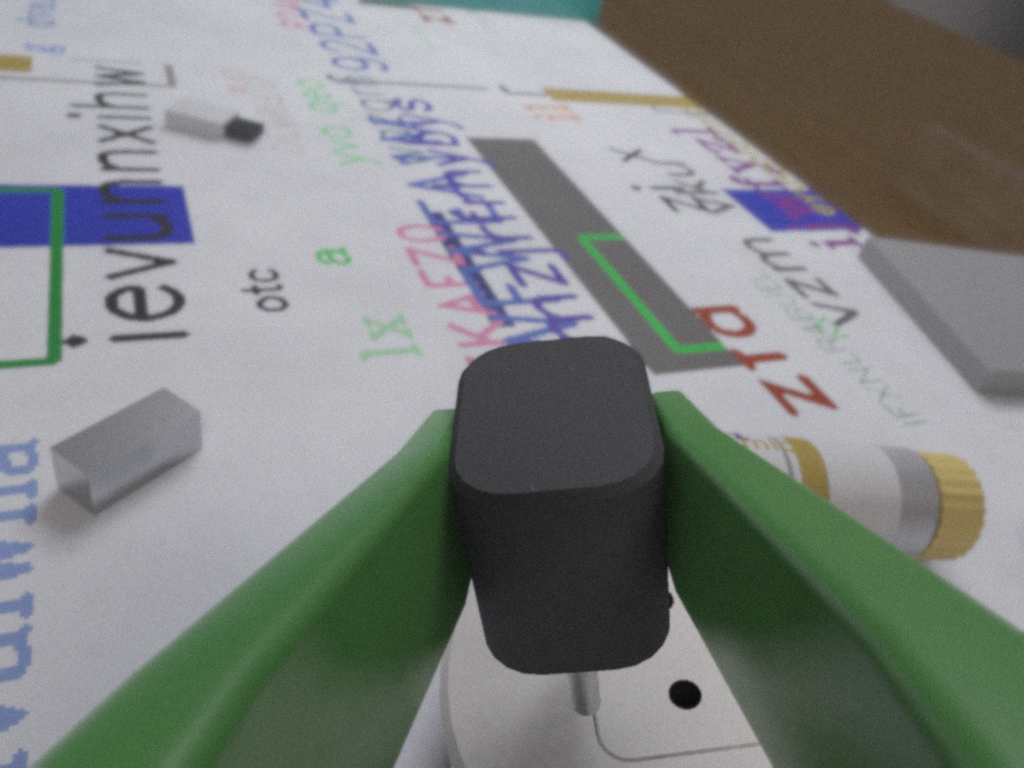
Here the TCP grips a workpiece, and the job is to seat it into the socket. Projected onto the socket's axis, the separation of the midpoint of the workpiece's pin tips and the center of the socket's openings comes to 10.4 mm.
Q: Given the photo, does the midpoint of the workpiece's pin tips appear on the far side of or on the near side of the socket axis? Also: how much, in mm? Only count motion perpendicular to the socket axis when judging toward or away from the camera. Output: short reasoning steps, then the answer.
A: Leading end at (583, 653), socket at (671, 644)
Gap along the axis ≈ 10.4 mm
Pushed straight in, it lands at (585, 688)
Its miss has a component of 47.8 px to the near side
Scale that way ≈ 5.21 px/mm
Offset = 47.8 / 5.21 = 9.2 mm
=> Near side, 9.2 mm
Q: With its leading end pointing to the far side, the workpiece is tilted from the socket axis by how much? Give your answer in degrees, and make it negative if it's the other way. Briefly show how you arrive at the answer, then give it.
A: Leading end at (583, 653)
30 mm back along its center line: (565, 516)
If it were straight, that would be at (576, 530)
The difference has a component of 14.3 px to the far side
At about 5.49 px/mm, that's 14.3 / 5.49 = 2.6 mm
Its rear end leans asin(2.6 / 30) = 5° that way, so its leading end points to the near side
=> -5
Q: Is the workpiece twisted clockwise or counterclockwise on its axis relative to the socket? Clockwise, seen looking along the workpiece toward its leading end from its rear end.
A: Clockwise
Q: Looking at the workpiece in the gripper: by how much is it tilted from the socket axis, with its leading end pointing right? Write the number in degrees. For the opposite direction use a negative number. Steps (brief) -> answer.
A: Leading end at (583, 653)
30 mm back along its center line: (565, 516)
If it were straight, that would be at (576, 530)
The difference has a component of 11.3 px left
At about 7.17 px/mm, that's 11.3 / 7.17 = 1.6 mm
Its rear end leans asin(1.6 / 30) = 3° that way, so its leading end points right
=> +3
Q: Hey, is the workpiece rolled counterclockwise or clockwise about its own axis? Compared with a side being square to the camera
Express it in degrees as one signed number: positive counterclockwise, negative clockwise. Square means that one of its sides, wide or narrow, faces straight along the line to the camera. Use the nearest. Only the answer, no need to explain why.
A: -3
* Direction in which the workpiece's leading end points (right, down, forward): [0.13, 0.82, 0.55]
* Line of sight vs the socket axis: 33°
